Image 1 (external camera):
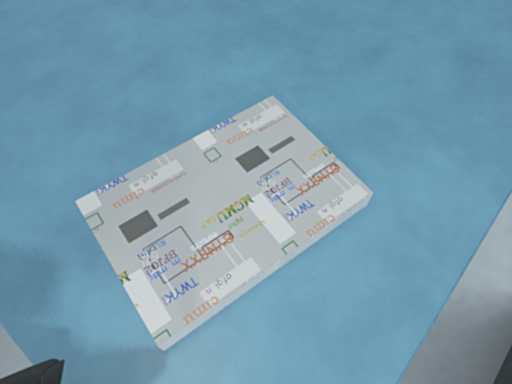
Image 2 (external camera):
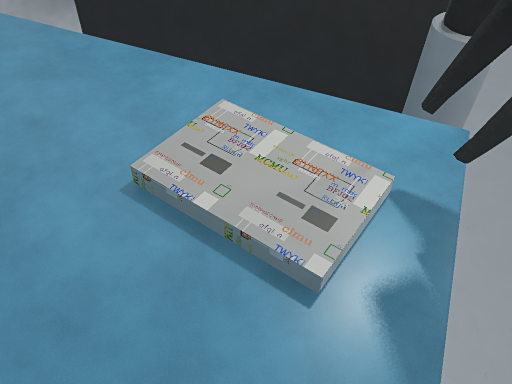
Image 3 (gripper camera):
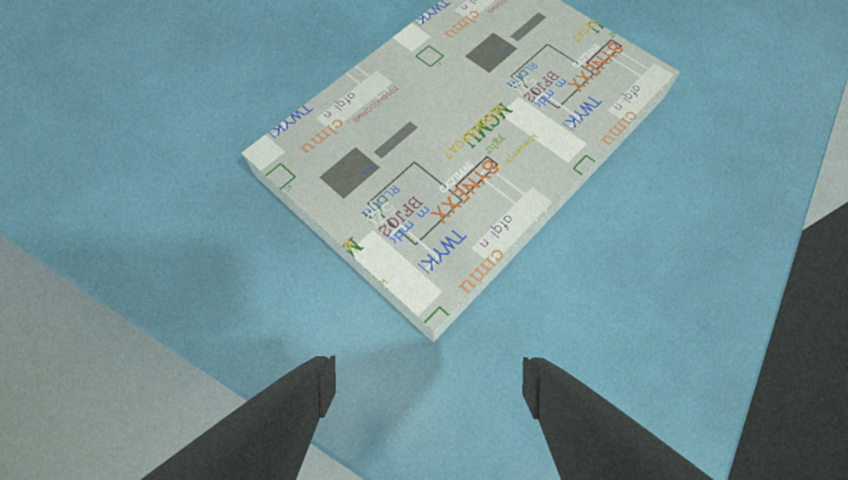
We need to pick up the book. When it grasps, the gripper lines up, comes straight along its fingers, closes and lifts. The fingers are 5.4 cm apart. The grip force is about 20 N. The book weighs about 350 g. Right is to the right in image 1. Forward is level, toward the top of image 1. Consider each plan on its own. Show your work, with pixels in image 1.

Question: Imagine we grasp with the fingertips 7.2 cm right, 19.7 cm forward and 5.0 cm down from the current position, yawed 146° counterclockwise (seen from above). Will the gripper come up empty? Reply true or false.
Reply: Open fingertips: [242, 111] and [288, 146]
Their height above the table: 1.5 cm
Way in: a finger hits the book at [297, 136].
Answer: true

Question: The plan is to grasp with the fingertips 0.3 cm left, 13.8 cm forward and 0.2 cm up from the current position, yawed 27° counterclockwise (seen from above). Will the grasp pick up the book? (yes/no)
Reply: Open fingertips: [109, 153] and [193, 134]
Their height above the table: 6.7 cm
Way in: clear.
Between the pads: nothing. They close 5.1 cm short of it.
Answer: no
